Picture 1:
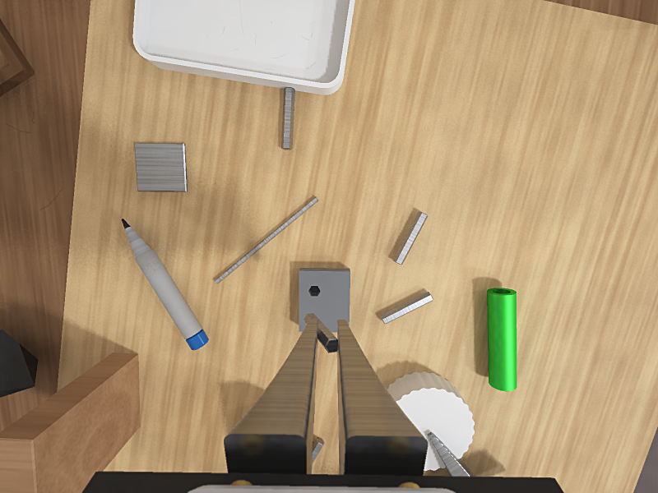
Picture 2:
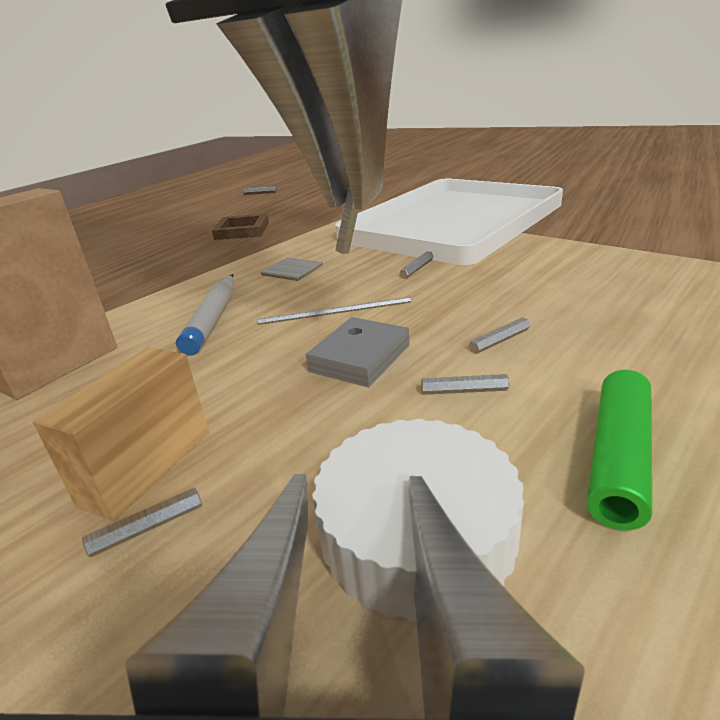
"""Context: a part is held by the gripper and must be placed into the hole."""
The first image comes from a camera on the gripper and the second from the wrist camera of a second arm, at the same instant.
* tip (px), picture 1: (310, 318)
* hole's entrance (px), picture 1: (314, 291)
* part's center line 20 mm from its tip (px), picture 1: (322, 333)
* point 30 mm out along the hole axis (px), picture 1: (311, 307)
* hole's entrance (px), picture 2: (354, 331)
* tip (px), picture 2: (342, 250)
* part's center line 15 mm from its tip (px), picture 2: (349, 216)
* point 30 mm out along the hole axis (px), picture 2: (348, 268)
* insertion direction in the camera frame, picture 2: [0.08, 0.86, 0.51]
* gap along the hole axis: 38.8 mm
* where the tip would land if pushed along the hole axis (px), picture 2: (350, 333)
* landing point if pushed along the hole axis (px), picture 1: (313, 295)
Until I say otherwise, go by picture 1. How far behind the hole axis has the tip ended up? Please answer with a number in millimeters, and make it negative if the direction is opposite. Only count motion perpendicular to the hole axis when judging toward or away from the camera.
2.8
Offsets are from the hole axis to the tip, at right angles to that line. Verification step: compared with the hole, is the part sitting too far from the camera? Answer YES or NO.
YES
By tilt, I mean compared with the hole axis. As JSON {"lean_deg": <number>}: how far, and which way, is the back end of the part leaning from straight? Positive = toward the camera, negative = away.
{"lean_deg": 5}
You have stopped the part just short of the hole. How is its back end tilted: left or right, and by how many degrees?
Right, 18°
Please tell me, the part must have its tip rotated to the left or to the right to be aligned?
To the right.
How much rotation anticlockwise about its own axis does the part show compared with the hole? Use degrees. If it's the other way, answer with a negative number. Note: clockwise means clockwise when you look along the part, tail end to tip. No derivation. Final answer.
0
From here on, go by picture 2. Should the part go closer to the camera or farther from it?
Farther
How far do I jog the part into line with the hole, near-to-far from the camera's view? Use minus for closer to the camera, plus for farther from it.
+2.0 mm
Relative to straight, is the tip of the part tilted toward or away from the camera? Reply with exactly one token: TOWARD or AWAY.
AWAY
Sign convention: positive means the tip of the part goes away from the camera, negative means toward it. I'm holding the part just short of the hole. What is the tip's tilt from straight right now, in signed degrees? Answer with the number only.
9
